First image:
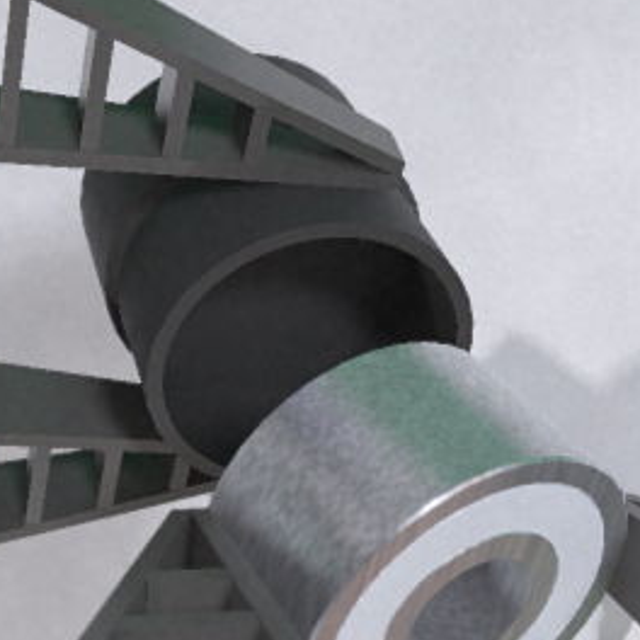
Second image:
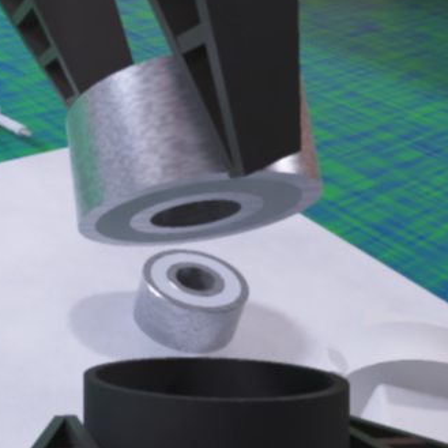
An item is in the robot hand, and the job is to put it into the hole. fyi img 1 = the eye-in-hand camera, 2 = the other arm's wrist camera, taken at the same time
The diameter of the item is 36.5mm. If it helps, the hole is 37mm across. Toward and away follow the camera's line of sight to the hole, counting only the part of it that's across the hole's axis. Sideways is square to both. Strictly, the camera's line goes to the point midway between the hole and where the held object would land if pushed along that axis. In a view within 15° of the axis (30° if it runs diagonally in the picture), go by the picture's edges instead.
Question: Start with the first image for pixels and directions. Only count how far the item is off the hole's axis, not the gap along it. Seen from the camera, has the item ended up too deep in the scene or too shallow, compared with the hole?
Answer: Too shallow

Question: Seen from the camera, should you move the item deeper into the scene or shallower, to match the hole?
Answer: Deeper

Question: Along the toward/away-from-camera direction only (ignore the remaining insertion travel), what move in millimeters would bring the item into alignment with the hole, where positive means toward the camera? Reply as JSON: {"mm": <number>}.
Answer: {"mm": -5.5}

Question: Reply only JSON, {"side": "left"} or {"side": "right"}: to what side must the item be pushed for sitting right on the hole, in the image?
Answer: {"side": "right"}

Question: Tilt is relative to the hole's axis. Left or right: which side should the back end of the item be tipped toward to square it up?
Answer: Left
